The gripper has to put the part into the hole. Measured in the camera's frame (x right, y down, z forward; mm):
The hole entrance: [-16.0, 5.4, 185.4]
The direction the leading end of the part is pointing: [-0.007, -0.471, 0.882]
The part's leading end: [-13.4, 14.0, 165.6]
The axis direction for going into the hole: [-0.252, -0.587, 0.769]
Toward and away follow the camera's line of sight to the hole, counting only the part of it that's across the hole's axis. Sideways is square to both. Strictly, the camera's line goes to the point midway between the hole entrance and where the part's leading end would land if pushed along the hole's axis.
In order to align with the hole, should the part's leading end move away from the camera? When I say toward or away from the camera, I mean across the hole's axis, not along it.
Yes
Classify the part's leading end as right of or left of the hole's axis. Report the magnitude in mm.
1.9 mm left
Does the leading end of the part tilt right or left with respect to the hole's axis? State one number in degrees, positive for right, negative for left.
12.2
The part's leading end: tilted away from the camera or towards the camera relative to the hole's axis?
Away
